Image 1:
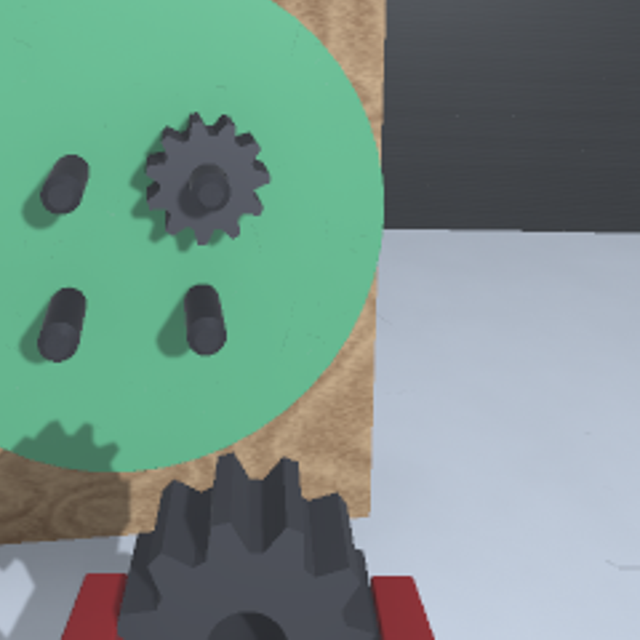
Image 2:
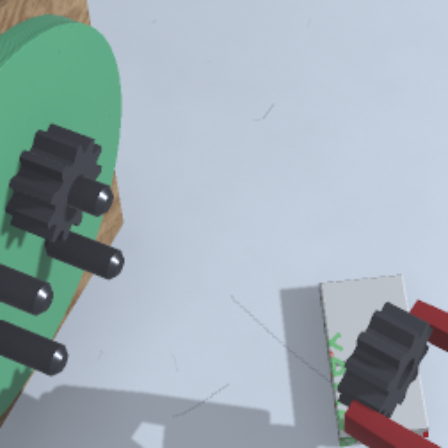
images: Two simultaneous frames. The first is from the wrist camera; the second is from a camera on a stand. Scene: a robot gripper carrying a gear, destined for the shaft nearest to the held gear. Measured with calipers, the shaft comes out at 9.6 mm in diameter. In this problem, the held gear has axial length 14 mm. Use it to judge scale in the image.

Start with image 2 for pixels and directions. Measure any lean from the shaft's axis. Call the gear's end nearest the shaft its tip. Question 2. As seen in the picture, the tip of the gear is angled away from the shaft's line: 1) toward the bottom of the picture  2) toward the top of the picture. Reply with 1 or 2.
2
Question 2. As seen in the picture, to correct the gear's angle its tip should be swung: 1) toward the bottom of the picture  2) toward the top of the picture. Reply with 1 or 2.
1
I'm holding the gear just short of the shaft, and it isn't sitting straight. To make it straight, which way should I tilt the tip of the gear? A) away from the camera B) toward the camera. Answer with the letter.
B
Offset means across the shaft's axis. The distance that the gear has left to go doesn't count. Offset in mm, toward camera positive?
5.6 mm
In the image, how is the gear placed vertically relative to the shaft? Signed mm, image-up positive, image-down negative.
+2.7 mm
